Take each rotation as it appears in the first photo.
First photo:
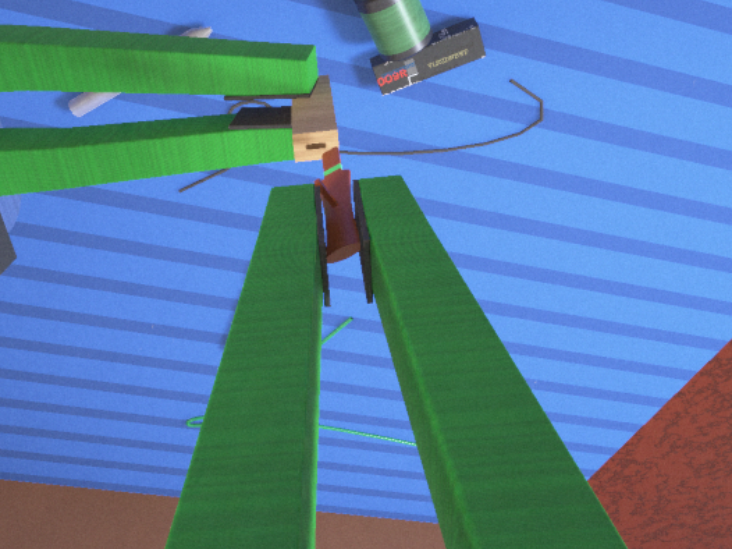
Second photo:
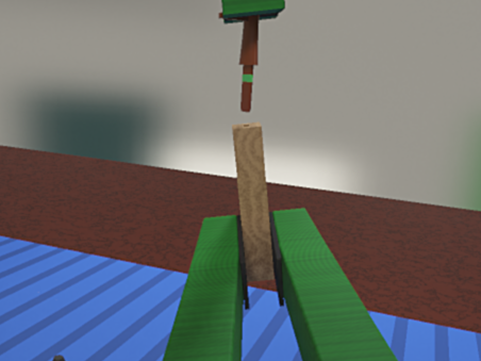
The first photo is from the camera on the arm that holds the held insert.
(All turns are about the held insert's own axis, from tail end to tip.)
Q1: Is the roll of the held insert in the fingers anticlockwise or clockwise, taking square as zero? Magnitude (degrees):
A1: 27.0 degrees anticlockwise
